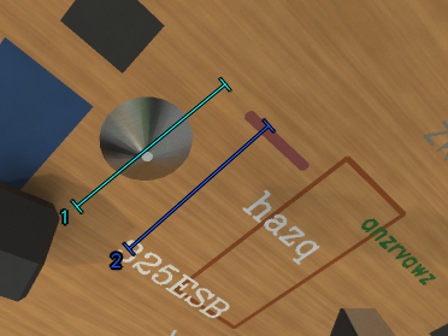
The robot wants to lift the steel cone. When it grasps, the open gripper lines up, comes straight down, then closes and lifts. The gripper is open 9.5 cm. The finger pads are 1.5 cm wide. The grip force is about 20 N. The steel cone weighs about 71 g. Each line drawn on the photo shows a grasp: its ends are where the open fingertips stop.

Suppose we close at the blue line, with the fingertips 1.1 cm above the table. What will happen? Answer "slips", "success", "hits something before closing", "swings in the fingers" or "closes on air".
closes on air
